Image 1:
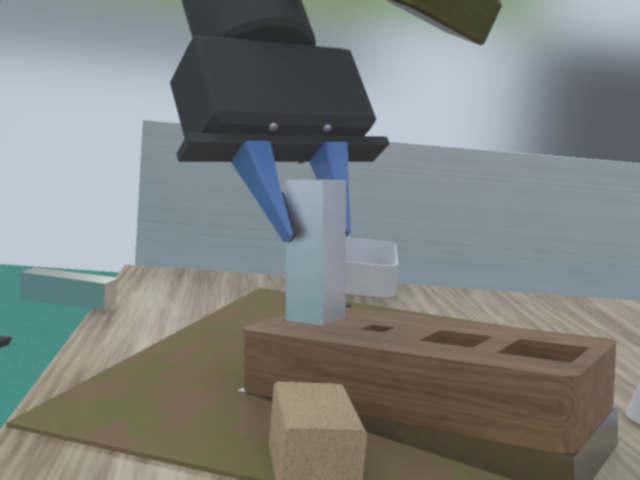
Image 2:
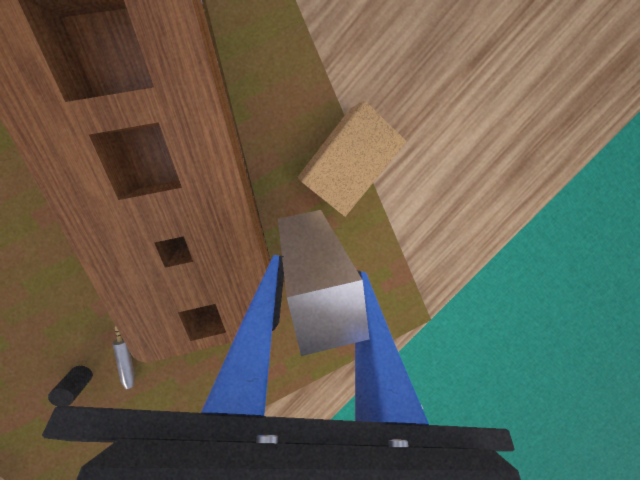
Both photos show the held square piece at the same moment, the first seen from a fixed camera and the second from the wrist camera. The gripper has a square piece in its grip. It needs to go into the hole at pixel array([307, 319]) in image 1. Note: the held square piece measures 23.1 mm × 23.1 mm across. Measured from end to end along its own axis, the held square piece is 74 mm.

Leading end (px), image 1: (315, 319)
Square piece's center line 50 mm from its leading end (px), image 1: (316, 226)
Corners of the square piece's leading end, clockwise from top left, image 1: (286, 320), (309, 313), (345, 317), (322, 325)
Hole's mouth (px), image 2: (202, 322)
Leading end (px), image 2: (303, 234)
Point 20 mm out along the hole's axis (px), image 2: (196, 344)
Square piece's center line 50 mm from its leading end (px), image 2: (318, 280)
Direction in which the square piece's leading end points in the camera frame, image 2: [-0.16, -0.38, 0.91]
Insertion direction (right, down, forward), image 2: [-0.17, -0.37, 0.91]
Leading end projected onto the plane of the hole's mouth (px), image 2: (299, 223)
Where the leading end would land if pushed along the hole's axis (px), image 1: (315, 353)
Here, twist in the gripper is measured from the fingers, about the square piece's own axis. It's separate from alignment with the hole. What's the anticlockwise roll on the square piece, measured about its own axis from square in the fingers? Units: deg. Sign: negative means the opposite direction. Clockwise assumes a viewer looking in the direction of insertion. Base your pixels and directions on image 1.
26
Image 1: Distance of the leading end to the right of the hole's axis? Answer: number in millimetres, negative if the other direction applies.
4.8
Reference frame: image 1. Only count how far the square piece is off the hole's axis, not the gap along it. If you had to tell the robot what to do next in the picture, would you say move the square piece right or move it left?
I'd say move it left.
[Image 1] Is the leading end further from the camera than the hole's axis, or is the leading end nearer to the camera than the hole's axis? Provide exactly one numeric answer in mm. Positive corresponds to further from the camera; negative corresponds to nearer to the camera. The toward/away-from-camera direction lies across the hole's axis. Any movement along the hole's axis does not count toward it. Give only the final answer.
-91.1
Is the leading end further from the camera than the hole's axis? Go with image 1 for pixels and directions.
No
